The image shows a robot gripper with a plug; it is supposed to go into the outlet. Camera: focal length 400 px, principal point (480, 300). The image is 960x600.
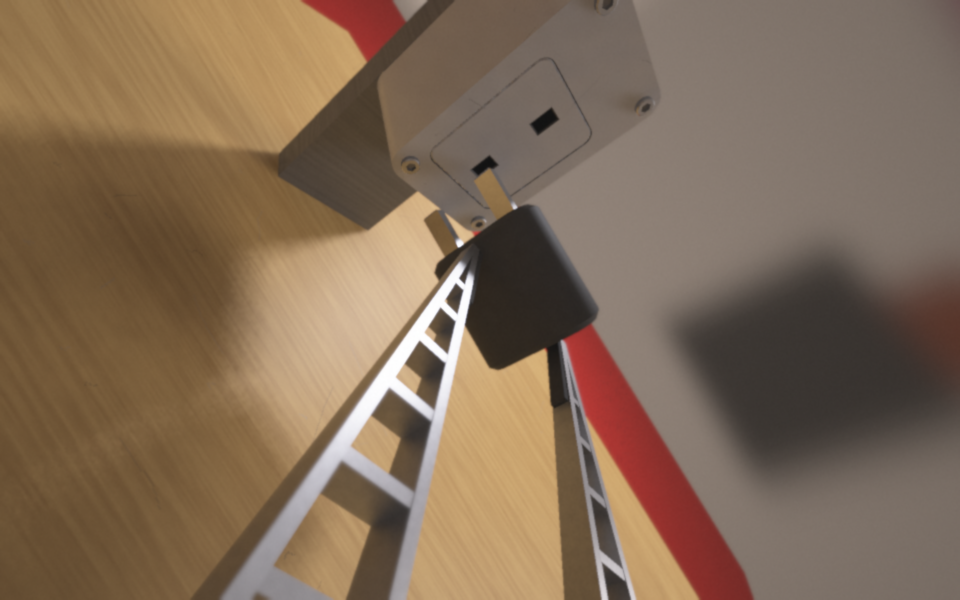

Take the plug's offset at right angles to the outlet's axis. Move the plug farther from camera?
No

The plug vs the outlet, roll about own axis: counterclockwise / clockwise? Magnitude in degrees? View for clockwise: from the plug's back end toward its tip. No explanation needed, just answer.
Counterclockwise, 4.0°

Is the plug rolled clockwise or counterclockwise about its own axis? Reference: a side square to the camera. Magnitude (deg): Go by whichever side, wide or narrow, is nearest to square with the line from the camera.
Counterclockwise, 21.5°

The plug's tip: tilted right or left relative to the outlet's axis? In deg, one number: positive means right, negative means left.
-9.5

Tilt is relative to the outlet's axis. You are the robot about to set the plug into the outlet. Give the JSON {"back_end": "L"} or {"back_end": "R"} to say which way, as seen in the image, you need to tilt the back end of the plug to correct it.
{"back_end": "L"}

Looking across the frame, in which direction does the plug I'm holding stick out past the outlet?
To the left.

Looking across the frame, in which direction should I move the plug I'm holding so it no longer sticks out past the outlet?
To the right.

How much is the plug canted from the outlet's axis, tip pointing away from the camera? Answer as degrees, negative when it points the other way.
-31.8
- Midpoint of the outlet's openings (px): (513, 145)
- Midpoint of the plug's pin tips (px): (457, 194)
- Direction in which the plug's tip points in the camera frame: [-0.50, -0.86, 0.04]
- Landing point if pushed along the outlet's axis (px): (455, 189)
